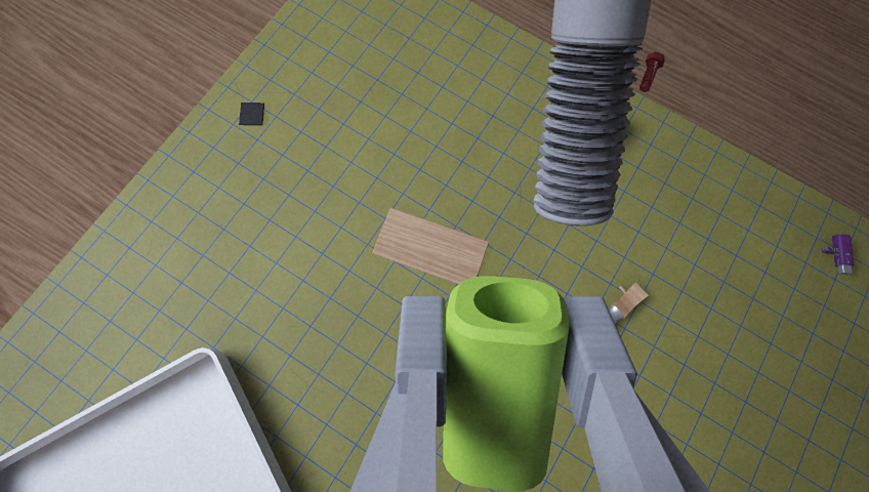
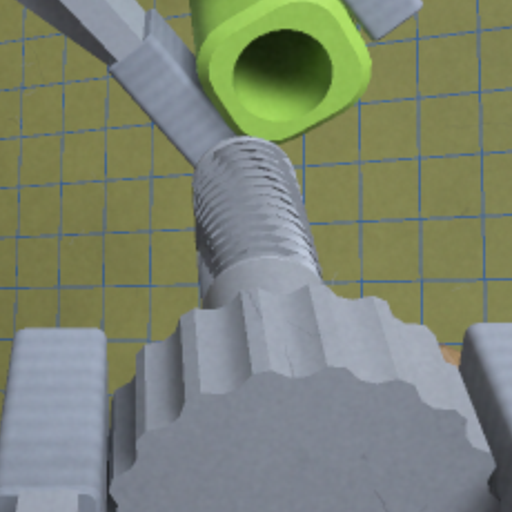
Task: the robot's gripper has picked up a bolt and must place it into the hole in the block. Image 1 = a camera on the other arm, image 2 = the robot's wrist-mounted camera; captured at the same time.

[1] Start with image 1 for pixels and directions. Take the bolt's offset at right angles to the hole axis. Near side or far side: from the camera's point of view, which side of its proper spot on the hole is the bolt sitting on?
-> Far side
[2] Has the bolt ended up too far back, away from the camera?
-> Yes
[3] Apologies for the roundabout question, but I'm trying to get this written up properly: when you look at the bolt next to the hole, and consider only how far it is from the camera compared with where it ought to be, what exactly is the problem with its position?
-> It's too far from the camera
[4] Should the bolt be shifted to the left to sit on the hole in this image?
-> Yes
